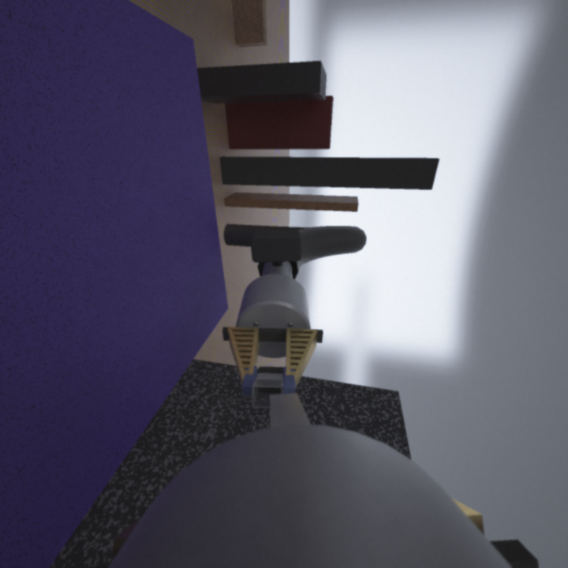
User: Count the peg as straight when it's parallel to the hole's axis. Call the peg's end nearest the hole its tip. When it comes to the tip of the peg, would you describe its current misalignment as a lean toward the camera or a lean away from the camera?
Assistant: Away
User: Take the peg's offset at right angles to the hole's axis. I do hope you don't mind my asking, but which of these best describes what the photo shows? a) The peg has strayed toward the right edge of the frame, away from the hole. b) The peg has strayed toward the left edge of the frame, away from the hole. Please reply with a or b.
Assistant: a
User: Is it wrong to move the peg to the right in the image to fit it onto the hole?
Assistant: Yes
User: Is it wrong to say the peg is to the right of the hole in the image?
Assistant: No
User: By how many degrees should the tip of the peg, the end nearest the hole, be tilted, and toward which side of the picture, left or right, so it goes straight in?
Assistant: 3° to the right
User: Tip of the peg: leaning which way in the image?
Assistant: Left
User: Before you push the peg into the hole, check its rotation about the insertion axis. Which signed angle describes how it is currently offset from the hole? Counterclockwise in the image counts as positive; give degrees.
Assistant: +5°
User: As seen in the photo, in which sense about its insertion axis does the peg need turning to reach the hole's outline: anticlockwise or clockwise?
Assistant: clockwise
